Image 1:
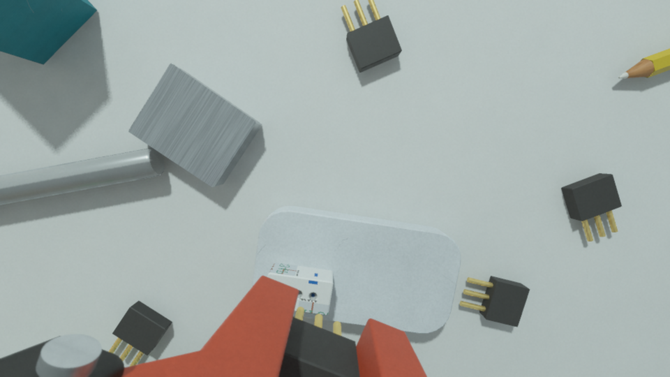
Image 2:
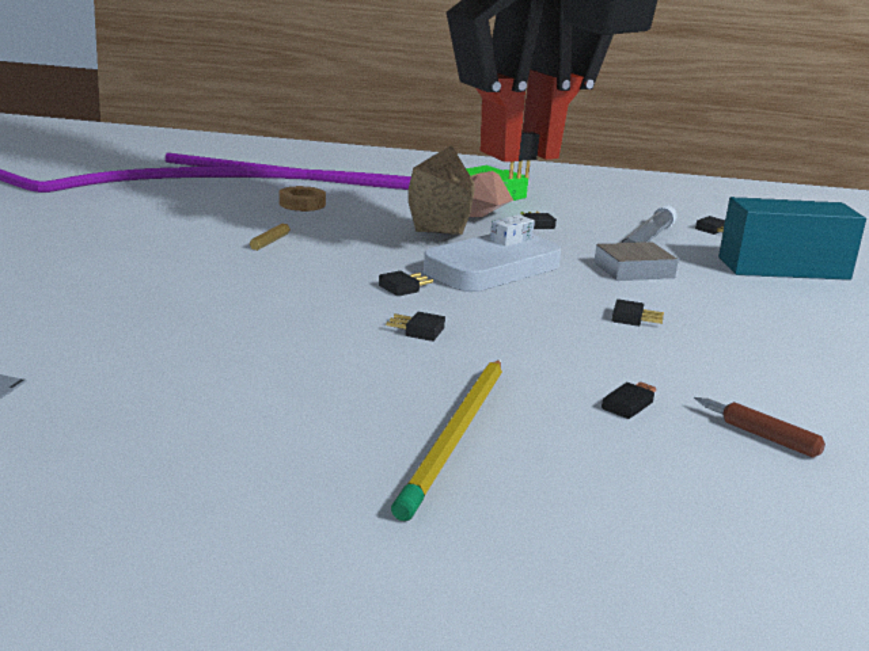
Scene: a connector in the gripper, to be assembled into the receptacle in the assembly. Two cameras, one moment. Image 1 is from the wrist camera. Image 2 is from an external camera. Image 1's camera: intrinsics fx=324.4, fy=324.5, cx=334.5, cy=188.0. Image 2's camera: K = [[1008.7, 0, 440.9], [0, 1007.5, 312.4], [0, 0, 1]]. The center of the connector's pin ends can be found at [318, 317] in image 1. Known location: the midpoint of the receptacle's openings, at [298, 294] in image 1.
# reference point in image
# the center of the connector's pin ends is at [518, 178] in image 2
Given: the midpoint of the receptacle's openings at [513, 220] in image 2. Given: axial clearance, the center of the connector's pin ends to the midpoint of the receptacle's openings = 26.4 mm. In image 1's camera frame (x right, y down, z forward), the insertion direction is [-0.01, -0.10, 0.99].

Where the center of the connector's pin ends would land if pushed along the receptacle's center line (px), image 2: [513, 226]
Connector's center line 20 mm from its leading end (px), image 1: [314, 368]
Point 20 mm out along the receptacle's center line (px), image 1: [290, 325]
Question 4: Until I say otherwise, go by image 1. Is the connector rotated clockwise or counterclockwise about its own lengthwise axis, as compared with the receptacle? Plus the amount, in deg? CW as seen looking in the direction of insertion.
Clockwise, 14°
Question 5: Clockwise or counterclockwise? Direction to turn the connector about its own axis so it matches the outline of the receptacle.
Counterclockwise
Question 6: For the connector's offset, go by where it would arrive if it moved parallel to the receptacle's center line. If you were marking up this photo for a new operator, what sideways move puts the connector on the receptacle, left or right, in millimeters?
Left, 7 mm
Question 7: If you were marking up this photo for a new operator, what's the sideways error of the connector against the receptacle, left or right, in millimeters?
Right, 7 mm
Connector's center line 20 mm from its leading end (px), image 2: [522, 140]
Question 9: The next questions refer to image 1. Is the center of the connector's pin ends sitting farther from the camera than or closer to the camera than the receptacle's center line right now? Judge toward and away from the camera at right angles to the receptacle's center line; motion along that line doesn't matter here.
Closer
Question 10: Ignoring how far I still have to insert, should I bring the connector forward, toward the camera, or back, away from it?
I should bring it back.
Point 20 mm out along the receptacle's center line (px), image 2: [517, 184]
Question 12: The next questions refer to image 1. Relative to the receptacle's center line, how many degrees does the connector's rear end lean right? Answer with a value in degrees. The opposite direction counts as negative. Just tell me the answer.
0
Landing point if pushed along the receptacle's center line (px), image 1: [321, 278]
